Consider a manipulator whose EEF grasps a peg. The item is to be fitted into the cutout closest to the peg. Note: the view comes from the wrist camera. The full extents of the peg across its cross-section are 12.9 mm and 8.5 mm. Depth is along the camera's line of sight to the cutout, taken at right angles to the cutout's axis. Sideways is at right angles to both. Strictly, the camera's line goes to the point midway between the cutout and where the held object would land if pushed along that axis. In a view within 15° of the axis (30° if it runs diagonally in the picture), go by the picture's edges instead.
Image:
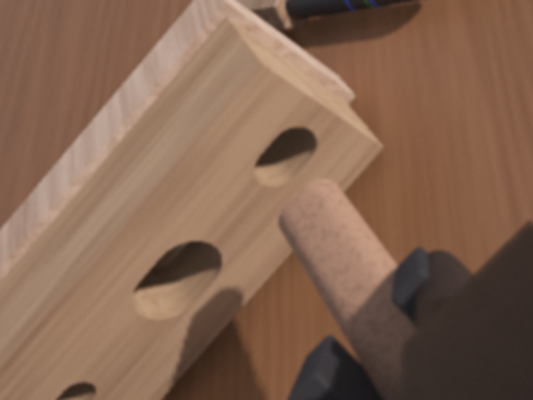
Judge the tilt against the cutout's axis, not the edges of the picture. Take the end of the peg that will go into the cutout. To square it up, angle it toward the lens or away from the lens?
Toward the lens

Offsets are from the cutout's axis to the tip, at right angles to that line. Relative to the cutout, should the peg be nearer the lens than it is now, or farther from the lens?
Farther

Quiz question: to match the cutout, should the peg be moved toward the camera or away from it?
Away from it

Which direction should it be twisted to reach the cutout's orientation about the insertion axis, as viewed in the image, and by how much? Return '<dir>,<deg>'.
counterclockwise,6

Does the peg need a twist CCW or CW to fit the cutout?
It needs a 6° twist CCW.

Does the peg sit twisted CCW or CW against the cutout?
It sits twisted 6° CW.

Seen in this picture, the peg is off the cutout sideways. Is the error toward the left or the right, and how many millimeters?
Toward the left, 1.7 mm
